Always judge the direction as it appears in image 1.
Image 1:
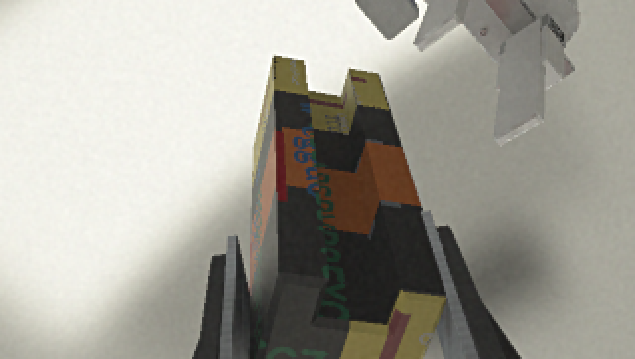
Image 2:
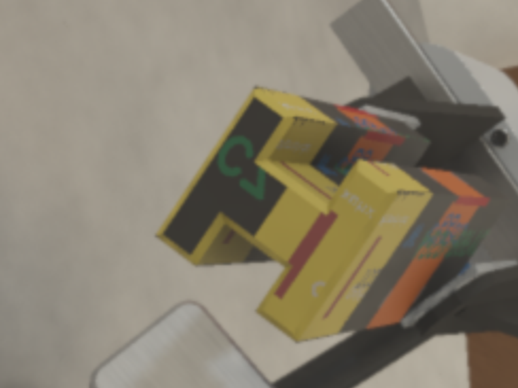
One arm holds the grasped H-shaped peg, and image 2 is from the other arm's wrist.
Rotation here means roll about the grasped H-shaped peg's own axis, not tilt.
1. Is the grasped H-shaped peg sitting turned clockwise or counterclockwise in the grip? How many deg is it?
clockwise, 19 degrees

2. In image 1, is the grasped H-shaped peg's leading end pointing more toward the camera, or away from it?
away
